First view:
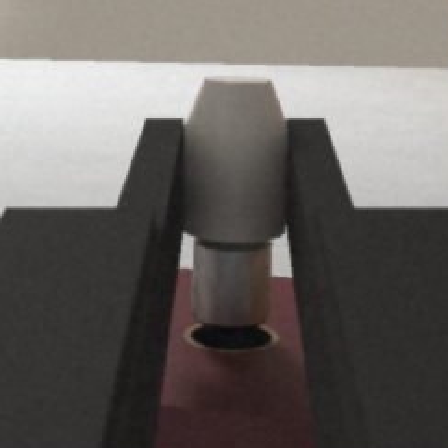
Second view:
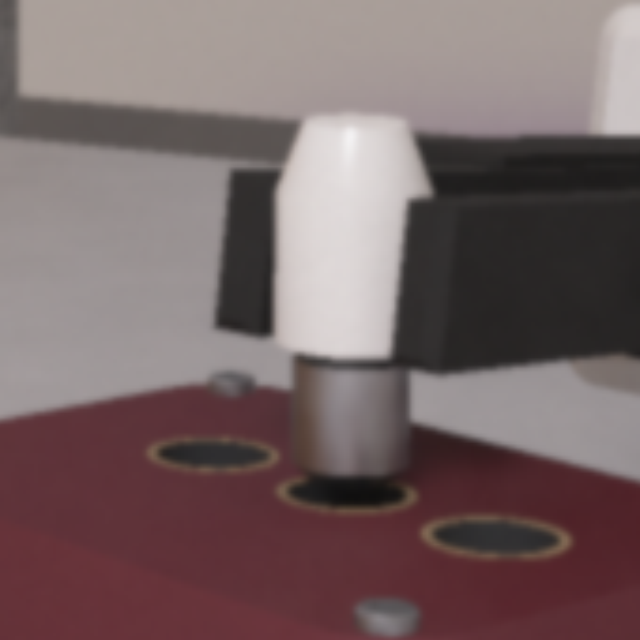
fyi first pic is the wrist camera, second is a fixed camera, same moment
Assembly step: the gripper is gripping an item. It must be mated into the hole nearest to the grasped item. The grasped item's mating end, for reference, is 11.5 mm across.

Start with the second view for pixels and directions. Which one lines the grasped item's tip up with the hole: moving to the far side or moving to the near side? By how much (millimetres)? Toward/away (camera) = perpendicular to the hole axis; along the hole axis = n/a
0.0 mm

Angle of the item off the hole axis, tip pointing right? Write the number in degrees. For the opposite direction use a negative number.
0.0
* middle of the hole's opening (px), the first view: (231, 336)
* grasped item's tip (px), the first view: (230, 325)
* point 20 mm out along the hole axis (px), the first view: (235, 199)
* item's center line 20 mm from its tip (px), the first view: (234, 188)
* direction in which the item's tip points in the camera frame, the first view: [-0.03, 1.00, 0.02]
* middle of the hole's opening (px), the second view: (346, 493)
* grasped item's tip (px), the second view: (349, 477)
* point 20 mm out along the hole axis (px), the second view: (350, 297)
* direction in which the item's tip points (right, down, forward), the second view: [0.01, 0.99, 0.14]
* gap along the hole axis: 1.6 mm
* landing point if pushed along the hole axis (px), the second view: (349, 493)
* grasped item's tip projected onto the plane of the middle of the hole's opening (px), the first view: (229, 336)
